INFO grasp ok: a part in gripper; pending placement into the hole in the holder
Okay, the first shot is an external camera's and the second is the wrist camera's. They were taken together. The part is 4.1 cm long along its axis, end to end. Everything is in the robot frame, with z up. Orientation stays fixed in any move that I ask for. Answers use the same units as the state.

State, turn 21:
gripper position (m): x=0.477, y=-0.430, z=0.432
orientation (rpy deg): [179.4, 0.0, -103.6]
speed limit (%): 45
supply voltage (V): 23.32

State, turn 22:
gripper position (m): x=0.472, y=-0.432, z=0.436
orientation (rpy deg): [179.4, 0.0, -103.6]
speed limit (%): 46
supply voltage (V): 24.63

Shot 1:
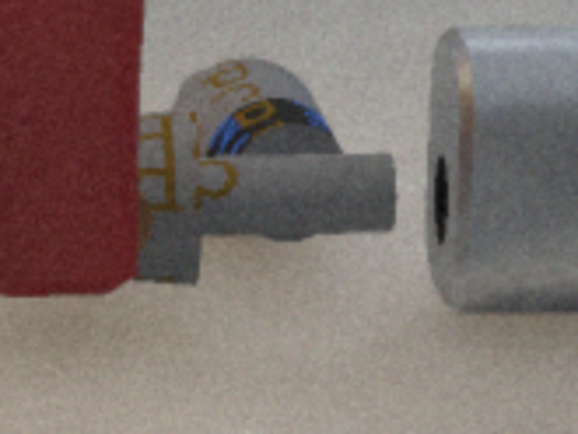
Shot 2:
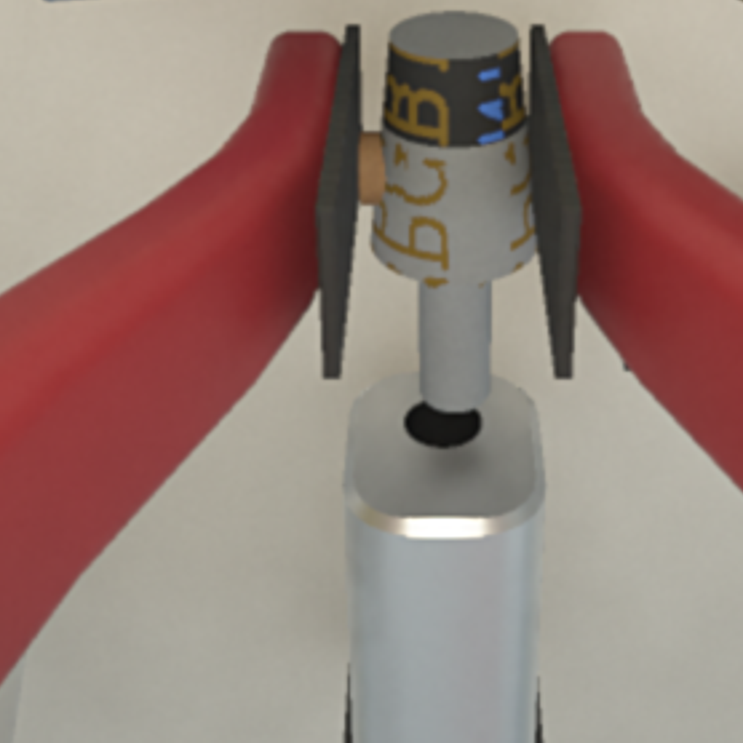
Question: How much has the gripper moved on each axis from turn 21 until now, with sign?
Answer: x=-0.005, y=-0.002, z=0.004

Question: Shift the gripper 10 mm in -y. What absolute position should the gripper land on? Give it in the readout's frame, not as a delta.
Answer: x=0.472, y=-0.442, z=0.436
